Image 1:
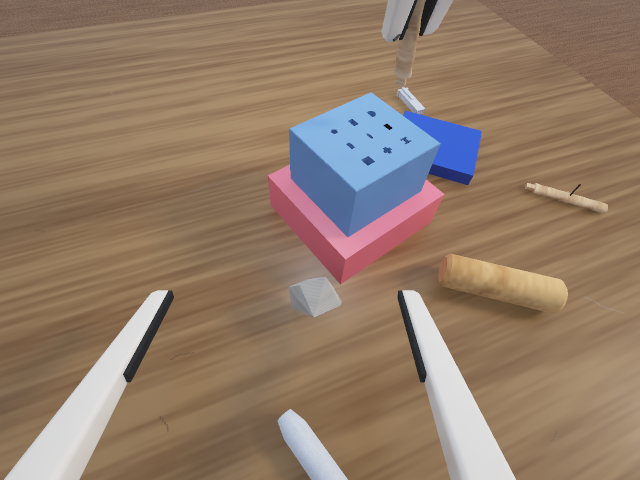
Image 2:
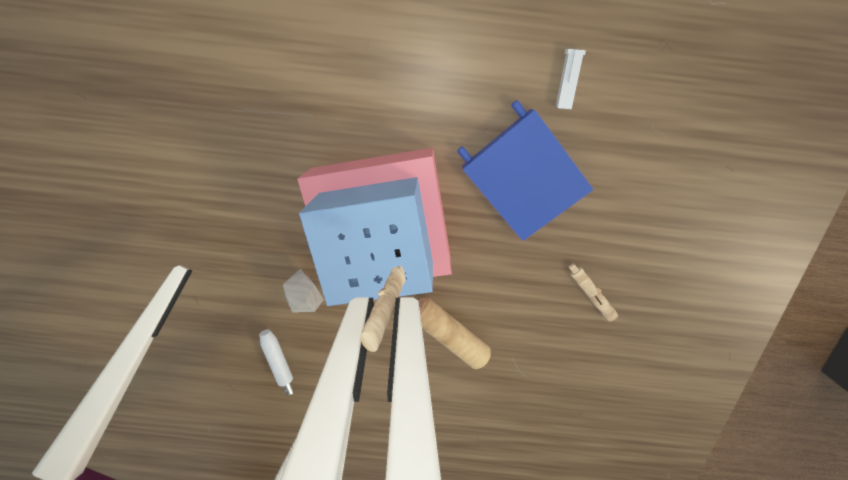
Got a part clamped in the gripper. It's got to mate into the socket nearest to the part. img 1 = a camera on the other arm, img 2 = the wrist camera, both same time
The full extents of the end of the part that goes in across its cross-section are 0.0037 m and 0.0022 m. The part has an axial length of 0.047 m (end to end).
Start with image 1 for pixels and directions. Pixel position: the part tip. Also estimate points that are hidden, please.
(400, 84)

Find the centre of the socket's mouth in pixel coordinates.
(388, 126)

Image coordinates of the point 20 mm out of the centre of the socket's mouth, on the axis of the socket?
(397, 87)

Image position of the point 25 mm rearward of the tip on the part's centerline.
(410, 24)

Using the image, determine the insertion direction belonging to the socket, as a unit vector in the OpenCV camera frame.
[-0.05, 0.56, 0.82]

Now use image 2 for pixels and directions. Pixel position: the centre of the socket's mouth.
(397, 253)

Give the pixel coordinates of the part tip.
(400, 269)

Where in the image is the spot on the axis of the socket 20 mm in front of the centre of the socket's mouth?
(393, 273)

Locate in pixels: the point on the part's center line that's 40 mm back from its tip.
(375, 327)

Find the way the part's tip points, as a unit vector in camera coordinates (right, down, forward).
[0.15, -0.39, 0.91]

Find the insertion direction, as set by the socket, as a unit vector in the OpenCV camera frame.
[0.03, -0.38, 0.92]

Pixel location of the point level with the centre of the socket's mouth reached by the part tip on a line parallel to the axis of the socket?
(404, 249)

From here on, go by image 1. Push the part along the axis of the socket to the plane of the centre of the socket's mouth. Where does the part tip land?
(391, 122)

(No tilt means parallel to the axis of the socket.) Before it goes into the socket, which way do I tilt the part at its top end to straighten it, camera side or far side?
Far side

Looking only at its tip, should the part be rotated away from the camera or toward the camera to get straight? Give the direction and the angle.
Toward the camera, 5°

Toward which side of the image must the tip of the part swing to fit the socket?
Left

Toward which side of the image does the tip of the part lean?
Right

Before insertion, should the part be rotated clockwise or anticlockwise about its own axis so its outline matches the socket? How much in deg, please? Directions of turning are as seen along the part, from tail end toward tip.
Unclear from this view: probably between 42 degrees clockwise and 11 degrees clockwise. A closer look or another angle would help.

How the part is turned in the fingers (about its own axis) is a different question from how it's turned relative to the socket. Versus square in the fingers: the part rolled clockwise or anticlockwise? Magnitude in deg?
Can't tell exactly from this view: probably between 21 degrees anticlockwise and 52 degrees anticlockwise. I'd look again from closer, or from another side.

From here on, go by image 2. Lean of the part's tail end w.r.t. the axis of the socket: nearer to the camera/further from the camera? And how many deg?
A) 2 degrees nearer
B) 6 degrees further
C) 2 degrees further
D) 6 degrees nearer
C

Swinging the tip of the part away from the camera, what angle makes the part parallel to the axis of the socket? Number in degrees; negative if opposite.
2
